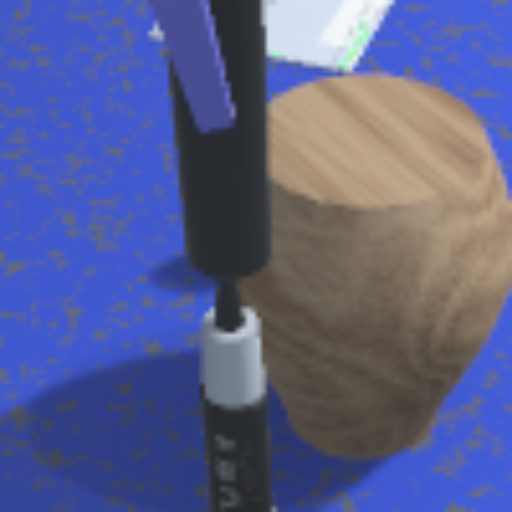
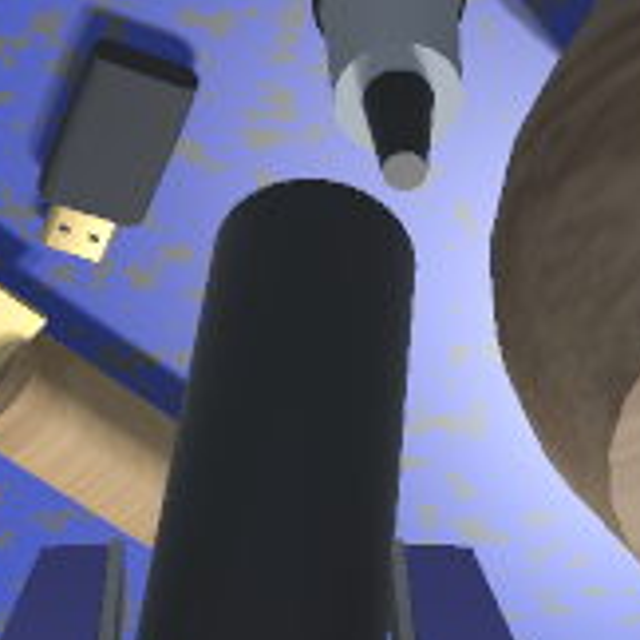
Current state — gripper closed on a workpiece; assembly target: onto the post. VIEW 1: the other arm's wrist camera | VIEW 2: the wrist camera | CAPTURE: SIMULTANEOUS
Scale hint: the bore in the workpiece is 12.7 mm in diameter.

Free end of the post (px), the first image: (227, 276)
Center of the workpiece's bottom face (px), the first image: (229, 250)
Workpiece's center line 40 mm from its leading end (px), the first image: (215, 38)
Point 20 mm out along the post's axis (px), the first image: (220, 176)
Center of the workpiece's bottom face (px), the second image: (314, 261)
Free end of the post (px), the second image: (404, 171)
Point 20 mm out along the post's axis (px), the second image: (420, 335)
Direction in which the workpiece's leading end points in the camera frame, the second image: [0.10, -0.67, 0.73]
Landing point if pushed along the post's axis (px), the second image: (311, 180)
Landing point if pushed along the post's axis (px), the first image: (232, 300)
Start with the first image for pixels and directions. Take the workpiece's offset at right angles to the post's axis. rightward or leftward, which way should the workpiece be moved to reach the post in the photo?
leftward
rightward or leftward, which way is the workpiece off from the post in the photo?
rightward
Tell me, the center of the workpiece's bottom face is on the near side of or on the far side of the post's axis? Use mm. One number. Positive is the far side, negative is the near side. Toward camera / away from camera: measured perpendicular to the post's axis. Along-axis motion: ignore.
-7.2
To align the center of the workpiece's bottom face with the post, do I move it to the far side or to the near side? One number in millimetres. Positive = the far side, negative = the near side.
7.2
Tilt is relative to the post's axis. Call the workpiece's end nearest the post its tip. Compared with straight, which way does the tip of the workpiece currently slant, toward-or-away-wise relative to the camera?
Away from the camera
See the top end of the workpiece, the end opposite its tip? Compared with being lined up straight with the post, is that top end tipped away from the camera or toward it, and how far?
Toward the camera, 5.9 degrees.
